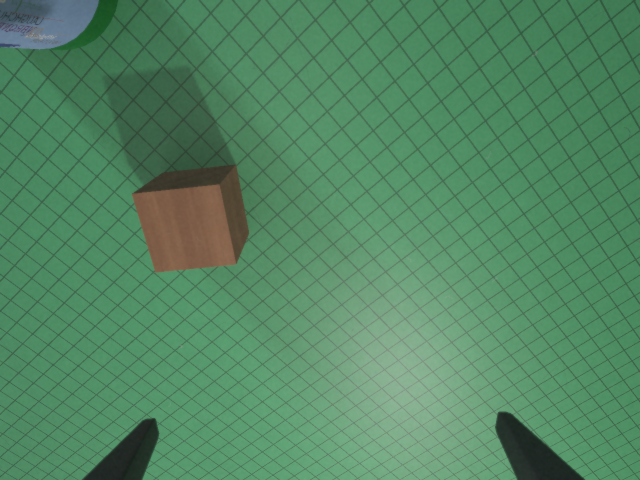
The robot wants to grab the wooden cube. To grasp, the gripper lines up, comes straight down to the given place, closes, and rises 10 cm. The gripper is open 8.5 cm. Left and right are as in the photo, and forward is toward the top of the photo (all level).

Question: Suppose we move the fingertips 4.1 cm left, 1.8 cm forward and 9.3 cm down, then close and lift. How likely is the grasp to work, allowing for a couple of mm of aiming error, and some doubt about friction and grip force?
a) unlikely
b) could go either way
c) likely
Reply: c
